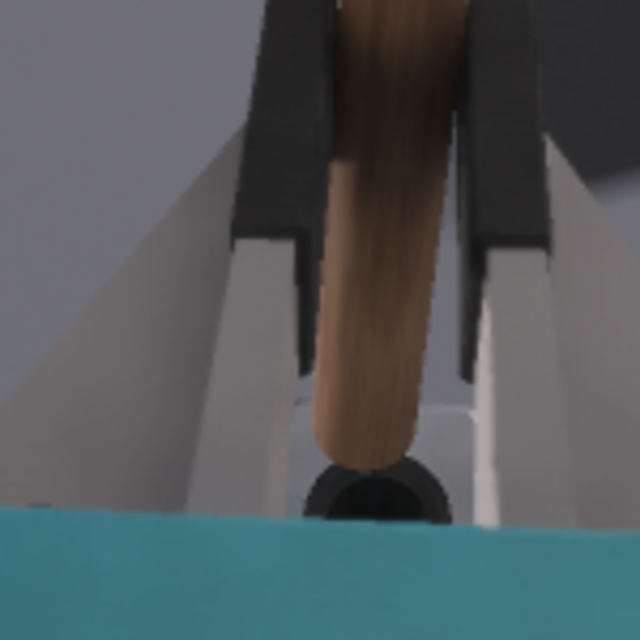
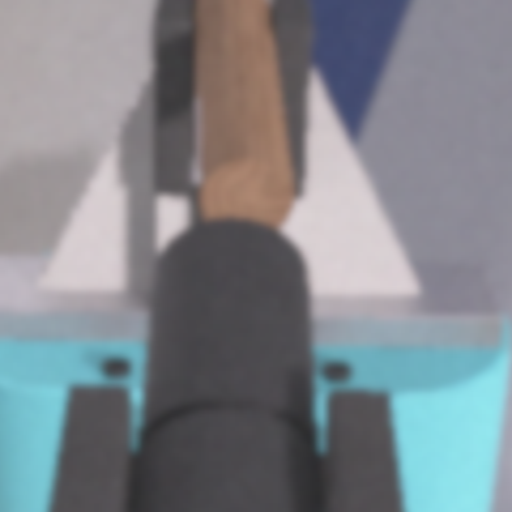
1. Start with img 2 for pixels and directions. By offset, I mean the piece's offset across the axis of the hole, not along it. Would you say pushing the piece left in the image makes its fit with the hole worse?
No

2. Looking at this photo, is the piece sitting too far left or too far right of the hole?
It's sitting too far right.

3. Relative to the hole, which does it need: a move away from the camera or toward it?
toward

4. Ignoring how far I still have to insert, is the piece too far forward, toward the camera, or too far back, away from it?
It's too far back.

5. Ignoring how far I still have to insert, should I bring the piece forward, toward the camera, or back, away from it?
I should bring it forward.

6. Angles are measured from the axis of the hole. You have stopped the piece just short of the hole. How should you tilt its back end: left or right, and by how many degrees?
Right, 3°

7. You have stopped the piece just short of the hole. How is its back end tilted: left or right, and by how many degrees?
Left, 3°
